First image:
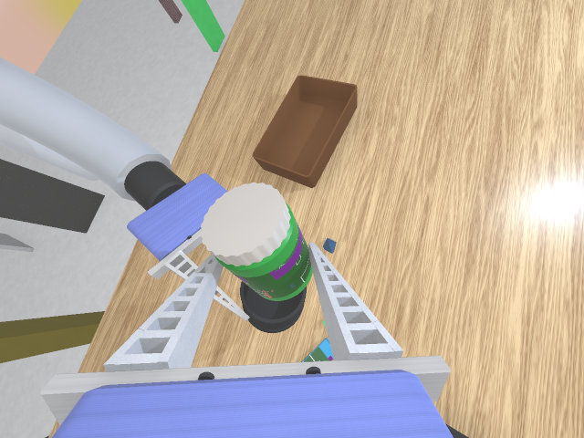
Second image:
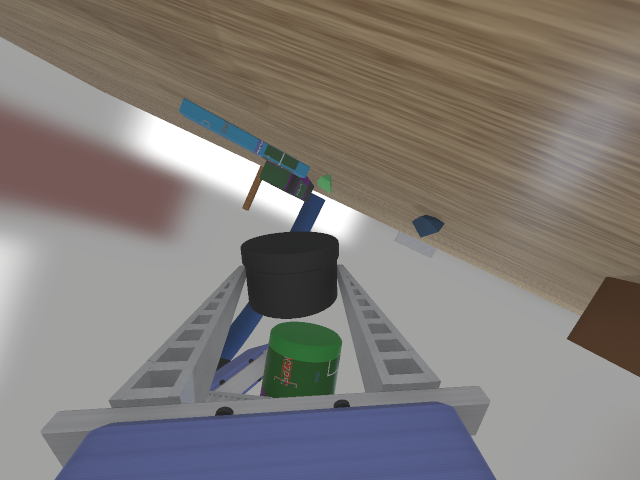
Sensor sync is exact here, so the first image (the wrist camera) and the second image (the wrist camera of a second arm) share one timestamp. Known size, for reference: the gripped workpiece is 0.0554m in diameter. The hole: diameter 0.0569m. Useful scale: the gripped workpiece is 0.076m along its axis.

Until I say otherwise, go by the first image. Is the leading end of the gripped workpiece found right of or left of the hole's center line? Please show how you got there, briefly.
Leading end at (281, 268), hole at (273, 287)
Gap along the axis ≈ 32.9 mm
Pushed straight in, it lands at (280, 282)
Its miss has a component of 6.9 px right
Scale that way ≈ 1.04 px/mm
Offset = 6.9 / 1.04 = 6.6 mm
Final answer: Right
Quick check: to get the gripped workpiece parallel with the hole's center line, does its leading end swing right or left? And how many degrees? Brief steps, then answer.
Leading end at (281, 268)
50 mm back along its center line: (259, 238)
If it were straight, that would be at (284, 237)
The difference has a component of 25.3 px left
At about 1.5 px/mm, that's 25.3 / 1.5 = 16.9 mm
Its rear end leans asin(16.9 / 50) = 20° that way, so its leading end points right
Final answer: Left, 20 degrees
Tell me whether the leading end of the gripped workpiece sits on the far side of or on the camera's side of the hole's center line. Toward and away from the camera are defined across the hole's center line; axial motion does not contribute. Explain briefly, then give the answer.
The first image: leading end at (281, 268), hole at (273, 287)
The second image: leading end at (307, 332), hole at (293, 295)
Let g be the gap along the axis, d the offset away from the first image's camera, and s the offset to the right in the first image
s ≈ 6.7 mm
In the first image it looks 15.3 mm out along the axis: 0.33 g + 0.94 d - 0.04 s = 15.3
In the second image it looks 28.8 mm out along the axis: 0.9 g + 0.29 d - 0.33 s = 28.8
Solving: g = 32.8 mm, d = 5.0 mm
Final answer: Far side
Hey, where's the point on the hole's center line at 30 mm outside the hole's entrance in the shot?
(273, 275)
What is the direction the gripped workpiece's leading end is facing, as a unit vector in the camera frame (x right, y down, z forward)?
[0.27, 0.57, 0.77]
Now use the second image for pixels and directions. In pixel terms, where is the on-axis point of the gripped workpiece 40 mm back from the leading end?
(298, 385)
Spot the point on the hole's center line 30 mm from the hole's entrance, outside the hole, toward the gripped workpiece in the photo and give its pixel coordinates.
(296, 331)
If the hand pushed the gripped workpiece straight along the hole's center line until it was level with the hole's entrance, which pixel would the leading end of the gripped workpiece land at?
(305, 293)
